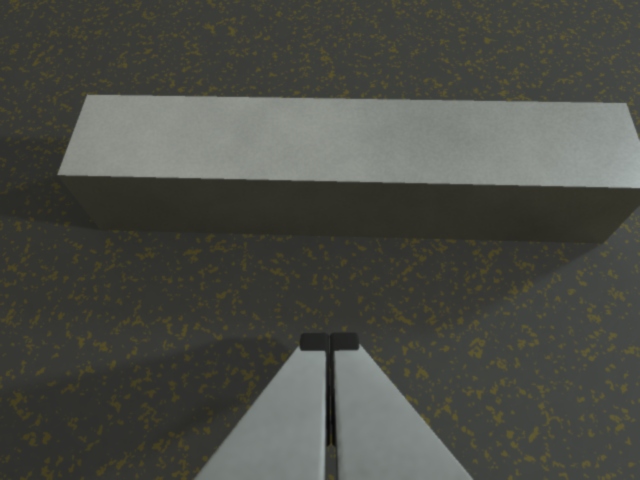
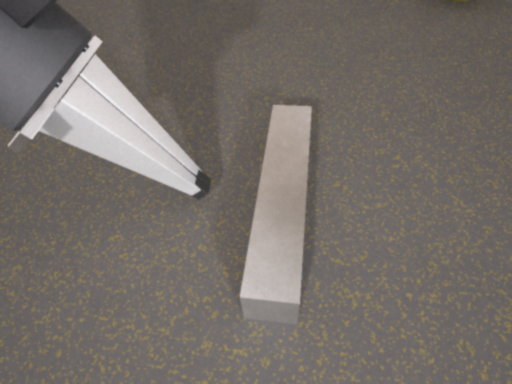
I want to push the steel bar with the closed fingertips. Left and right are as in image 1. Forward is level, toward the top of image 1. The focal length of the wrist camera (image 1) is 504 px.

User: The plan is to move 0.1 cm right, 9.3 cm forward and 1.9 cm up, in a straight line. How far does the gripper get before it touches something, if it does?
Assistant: About 3.9 cm
